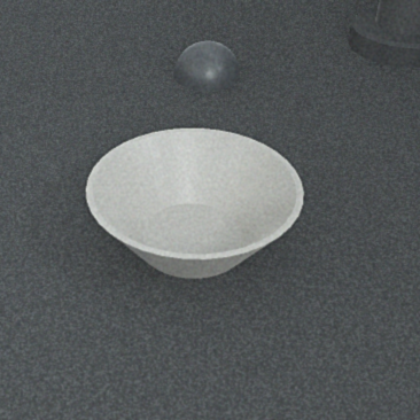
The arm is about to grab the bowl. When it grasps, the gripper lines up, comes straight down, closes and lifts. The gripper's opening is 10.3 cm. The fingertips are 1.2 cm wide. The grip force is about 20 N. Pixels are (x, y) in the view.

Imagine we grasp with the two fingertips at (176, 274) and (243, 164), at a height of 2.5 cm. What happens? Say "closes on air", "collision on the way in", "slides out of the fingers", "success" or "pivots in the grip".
collision on the way in
